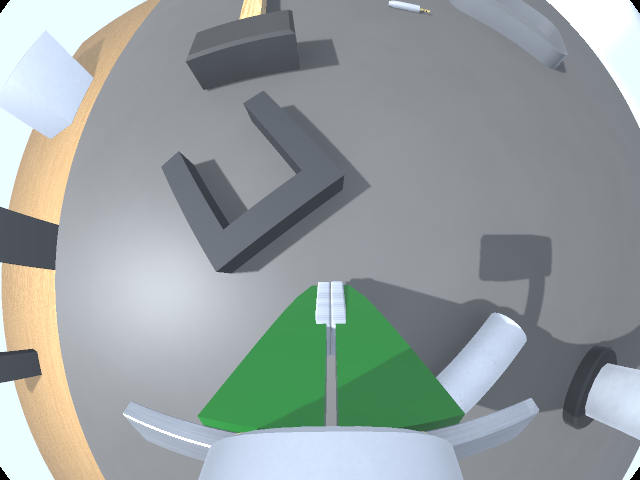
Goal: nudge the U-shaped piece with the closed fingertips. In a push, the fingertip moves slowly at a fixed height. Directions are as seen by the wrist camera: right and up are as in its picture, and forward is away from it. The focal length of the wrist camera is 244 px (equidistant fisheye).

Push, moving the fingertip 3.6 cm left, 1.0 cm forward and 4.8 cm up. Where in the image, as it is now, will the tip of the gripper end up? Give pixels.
(264, 203)

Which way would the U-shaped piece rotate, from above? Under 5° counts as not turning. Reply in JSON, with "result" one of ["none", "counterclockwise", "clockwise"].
{"result": "none"}
